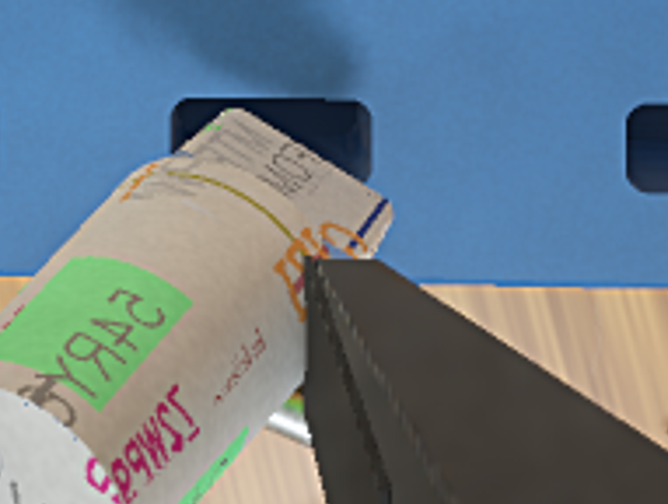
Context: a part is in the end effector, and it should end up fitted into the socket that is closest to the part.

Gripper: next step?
Swing the part's back end 19 degrees right and 4 degrees toward the top of the picture, pivoting on its tip. Turn it 26 degrees counterclockwise, as seen from its back end. Move the part 2 mm left. Then push it straight in.
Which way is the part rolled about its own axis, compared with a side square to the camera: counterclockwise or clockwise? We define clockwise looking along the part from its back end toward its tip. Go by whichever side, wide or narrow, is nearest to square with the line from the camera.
counterclockwise
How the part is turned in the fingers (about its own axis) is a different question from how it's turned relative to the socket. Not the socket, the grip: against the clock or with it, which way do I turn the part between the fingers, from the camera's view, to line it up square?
against
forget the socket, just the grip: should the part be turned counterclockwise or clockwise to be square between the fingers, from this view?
counterclockwise
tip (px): (299, 181)
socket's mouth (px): (270, 142)
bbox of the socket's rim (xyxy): [169, 96, 373, 189]
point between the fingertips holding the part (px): (132, 333)
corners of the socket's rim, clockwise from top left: (169, 96), (372, 99), (373, 189), (169, 185)
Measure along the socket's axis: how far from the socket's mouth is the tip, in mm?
Unclear from nearly end-on: probably 3 to 22 mm. A look from the side would help.
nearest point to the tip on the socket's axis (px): (274, 180)
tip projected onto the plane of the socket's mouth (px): (294, 143)
